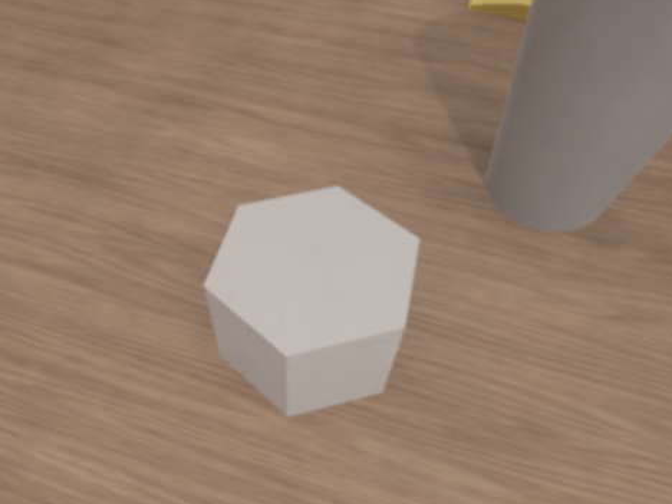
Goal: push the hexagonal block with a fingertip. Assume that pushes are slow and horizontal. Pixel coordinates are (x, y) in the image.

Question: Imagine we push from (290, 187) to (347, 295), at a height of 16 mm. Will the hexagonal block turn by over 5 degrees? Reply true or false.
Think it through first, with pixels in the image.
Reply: In the image, it goes mostly down.
The center of mass is at (312, 301). Projected to the push's height, it's at (311, 311).
The push's line passes right of the center of mass.
Pushing down, right of the center of mass, turns it clockwise.
Answer: true
